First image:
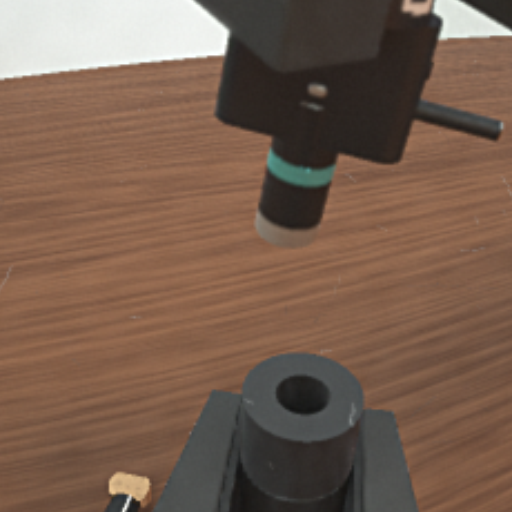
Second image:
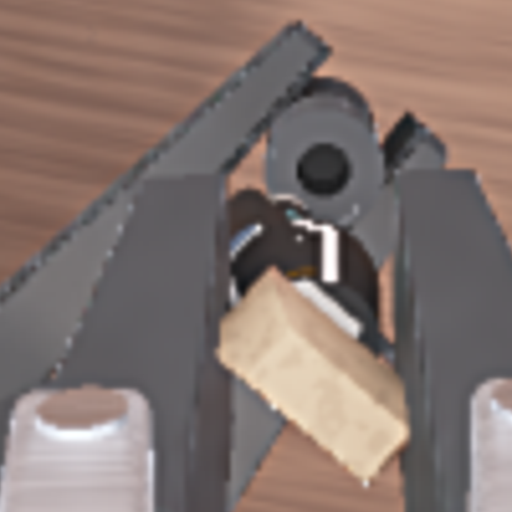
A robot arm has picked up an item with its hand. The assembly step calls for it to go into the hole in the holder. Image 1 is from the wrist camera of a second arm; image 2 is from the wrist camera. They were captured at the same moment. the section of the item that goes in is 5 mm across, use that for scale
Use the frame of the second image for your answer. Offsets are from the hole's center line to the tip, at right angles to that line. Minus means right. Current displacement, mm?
3.9 mm
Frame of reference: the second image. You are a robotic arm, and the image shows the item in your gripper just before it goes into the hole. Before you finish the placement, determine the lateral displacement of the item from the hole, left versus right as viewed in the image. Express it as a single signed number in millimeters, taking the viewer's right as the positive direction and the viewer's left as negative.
-3.9 mm
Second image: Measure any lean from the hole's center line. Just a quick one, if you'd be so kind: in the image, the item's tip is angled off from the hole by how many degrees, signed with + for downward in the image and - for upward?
-4°
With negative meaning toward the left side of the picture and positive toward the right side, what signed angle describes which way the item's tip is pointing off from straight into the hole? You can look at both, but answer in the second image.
-5°
